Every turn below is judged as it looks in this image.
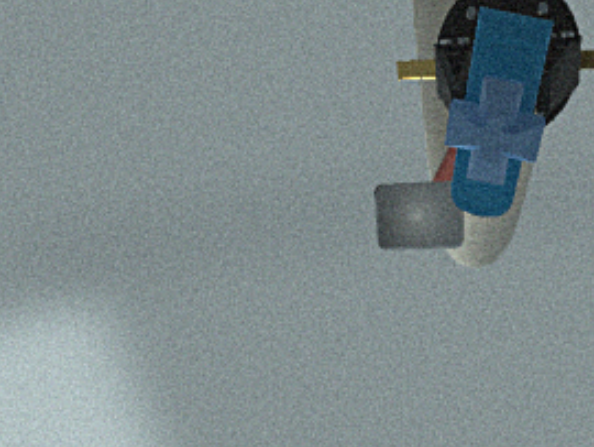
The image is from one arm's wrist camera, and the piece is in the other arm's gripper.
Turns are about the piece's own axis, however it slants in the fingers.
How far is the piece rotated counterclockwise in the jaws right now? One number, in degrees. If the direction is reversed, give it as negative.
-13
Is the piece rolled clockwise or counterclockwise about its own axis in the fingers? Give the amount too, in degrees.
Clockwise, 13°
